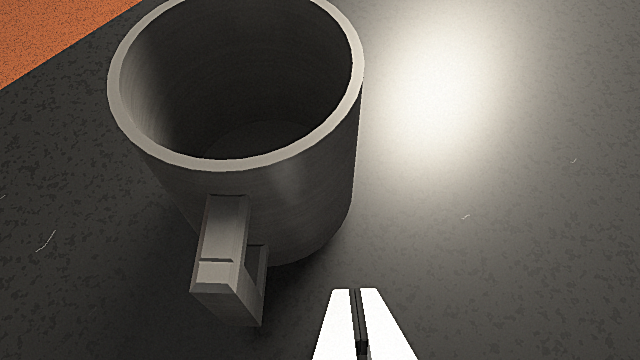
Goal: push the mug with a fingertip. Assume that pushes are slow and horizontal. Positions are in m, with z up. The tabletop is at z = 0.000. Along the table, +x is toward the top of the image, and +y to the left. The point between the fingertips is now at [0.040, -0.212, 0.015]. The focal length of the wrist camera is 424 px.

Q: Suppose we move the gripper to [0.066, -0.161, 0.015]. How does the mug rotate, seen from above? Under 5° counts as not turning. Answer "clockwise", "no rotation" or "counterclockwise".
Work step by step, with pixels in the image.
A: The push goes from [354, 294] to [225, 231].
In the image, it goes mostly left.
The center of mass is at [257, 159]. Projected to the push's height, it's at [263, 182].
The push's line passes below the center of mass.
Pushing left, below the center of mass, turns it clockwise.
Answer: clockwise
